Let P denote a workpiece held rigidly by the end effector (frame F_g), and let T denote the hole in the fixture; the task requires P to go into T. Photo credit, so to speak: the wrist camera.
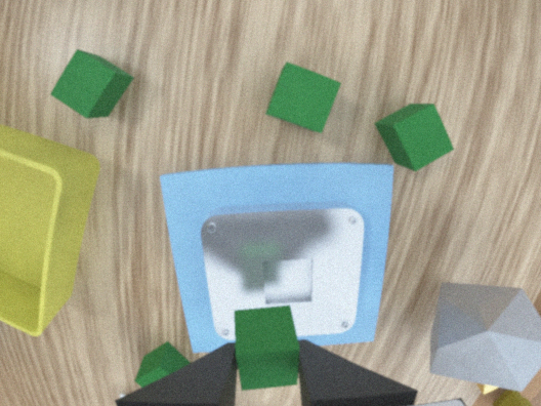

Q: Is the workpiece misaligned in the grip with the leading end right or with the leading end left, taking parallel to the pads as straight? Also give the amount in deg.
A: Left, 5°
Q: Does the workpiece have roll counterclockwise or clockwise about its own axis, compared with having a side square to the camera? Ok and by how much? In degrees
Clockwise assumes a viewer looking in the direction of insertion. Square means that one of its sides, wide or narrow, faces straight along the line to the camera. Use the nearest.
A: Clockwise, 3°
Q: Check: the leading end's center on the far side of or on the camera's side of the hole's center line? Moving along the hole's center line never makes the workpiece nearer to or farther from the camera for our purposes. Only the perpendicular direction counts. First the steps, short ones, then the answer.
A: Leading end at (263, 327), hole at (288, 282)
Gap along the axis ≈ 25.5 mm
Pushed straight in, it lands at (261, 296)
Its miss has a component of 10.9 px away from the camera
Scale that way ≈ 1.79 px/mm
Offset = 10.9 / 1.79 = 6.1 mm
Answer: Far side
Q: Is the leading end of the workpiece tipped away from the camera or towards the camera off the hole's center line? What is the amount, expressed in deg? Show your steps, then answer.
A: Leading end at (263, 327)
20 mm back along its center line: (267, 363)
If it were straight, that would be at (264, 357)
The difference has a component of 6.8 px away from the camera
At about 1.95 px/mm, that's 6.8 / 1.95 = 3.5 mm
Its tail end leans asin(3.5 / 20) = 10° that way, so its leading end points towards the camera
Answer: Towards, 10°
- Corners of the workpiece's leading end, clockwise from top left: (233, 309), (290, 304), (289, 342), (239, 347)
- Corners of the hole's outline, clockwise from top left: (262, 261), (312, 258), (312, 301), (265, 304)
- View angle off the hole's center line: 29°
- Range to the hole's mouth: 16.1 cm
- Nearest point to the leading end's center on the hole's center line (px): (294, 311)
